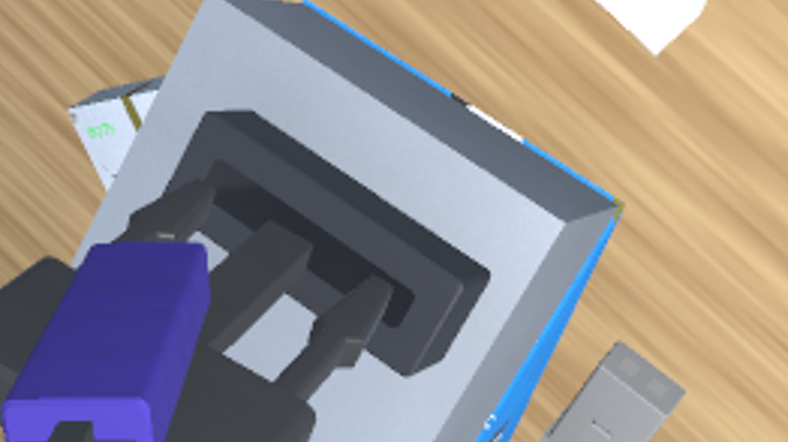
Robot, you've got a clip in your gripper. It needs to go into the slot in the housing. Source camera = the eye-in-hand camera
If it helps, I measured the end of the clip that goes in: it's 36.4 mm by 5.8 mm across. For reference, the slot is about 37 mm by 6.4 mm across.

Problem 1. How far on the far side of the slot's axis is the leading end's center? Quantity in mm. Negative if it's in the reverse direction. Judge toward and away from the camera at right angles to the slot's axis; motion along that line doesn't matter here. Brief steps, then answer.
Leading end at (288, 246), slot at (304, 242)
Gap along the axis ≈ 5.9 mm
Pushed straight in, it lands at (306, 242)
Its miss has a component of 1.7 px to the near side
Scale that way ≈ 6.22 px/mm
Offset = 1.7 / 6.22 = 0.3 mm
Final answer: -0.3

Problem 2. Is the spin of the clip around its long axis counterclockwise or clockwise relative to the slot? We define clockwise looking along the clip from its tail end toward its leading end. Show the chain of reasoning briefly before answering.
Across its leading end, its midline runs from (190, 192) to (388, 301)
Matched to the slot, that would run from (192, 187) to (386, 306)
So it's rolled about 3° counterclockwise
Final answer: Counterclockwise

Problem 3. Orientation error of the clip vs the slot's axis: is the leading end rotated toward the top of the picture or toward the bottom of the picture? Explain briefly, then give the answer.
Leading end at (288, 246)
20 mm back along its center line: (214, 314)
If it were straight, that would be at (217, 261)
The difference has a component of 51.1 px toward the bottom of the picture
At about 7.81 px/mm, that's 51.1 / 7.81 = 6.5 mm
Its tail end leans asin(6.5 / 20) = 19° that way, so its leading end points toward the top of the picture
Final answer: Up

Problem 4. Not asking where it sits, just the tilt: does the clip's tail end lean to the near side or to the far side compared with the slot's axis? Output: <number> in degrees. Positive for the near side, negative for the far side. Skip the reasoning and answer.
-9

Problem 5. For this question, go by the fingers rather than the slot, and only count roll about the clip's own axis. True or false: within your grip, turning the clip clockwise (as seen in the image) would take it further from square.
True

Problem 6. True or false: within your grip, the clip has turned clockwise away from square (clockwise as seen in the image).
True

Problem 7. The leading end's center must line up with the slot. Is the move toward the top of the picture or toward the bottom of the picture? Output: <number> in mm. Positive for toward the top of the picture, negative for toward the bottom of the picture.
0.1
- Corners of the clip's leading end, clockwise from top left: (194, 176), (394, 286), (382, 317), (186, 208)
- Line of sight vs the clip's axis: 40 degrees
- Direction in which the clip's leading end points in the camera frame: [0.38, -0.42, 0.82]
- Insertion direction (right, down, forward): [0.34, -0.08, 0.94]
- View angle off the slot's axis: 27 degrees
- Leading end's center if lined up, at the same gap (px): (286, 246)
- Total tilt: 21 degrees
